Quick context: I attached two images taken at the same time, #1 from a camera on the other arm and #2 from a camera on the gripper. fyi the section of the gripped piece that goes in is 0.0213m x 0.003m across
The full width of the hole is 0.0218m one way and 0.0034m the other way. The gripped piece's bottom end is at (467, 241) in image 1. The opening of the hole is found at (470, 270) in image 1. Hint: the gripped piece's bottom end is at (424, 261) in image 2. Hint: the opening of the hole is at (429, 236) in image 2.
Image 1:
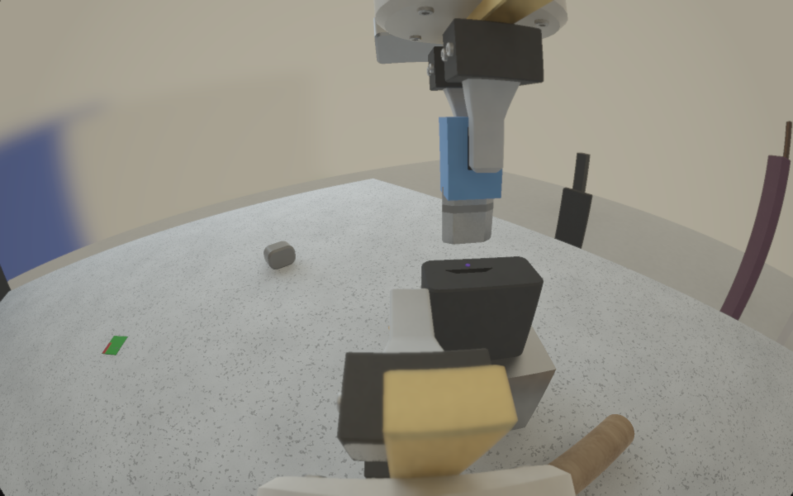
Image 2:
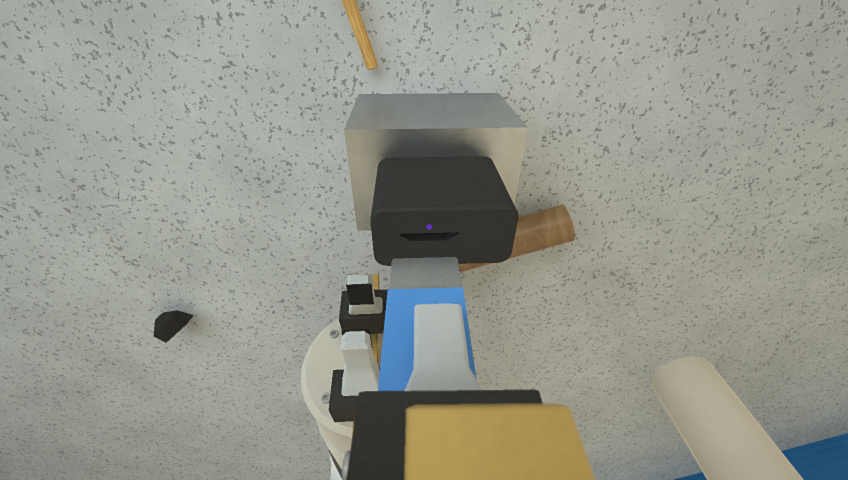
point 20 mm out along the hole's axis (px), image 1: (474, 227)
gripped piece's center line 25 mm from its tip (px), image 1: (470, 182)
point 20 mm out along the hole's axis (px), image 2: (432, 273)
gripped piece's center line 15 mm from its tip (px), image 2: (425, 293)
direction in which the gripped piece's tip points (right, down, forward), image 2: [-0.01, -0.59, 0.81]
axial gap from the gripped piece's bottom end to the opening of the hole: 0.0138 m
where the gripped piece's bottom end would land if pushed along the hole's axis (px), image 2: (423, 236)
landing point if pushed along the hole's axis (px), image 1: (465, 270)
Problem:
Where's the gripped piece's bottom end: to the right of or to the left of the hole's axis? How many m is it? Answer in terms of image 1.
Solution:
left, 0.0022 m
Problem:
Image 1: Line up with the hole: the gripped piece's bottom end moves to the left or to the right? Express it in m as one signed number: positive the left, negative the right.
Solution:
-0.0022
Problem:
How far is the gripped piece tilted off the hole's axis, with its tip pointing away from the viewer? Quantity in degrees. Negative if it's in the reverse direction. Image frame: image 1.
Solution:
+0.7
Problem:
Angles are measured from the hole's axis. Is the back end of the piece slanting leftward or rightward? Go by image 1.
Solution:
It slants leftward.
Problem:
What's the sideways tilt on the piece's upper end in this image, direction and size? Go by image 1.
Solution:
Left, 1.7°
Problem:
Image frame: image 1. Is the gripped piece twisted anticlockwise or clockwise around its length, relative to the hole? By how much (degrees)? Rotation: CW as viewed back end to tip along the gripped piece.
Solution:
anticlockwise, 1.4°
